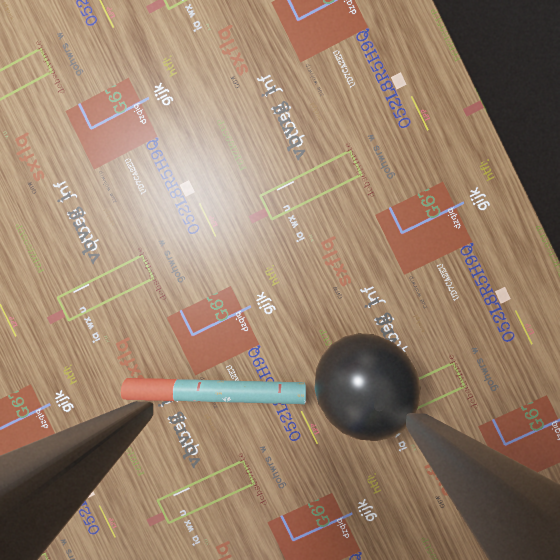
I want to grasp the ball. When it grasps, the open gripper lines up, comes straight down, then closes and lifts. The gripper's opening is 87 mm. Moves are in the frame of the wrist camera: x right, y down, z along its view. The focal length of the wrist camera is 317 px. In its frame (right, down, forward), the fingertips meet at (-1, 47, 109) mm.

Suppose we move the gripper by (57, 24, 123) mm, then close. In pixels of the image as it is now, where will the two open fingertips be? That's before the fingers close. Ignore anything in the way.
(298, 373) and (417, 378)

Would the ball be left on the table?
No
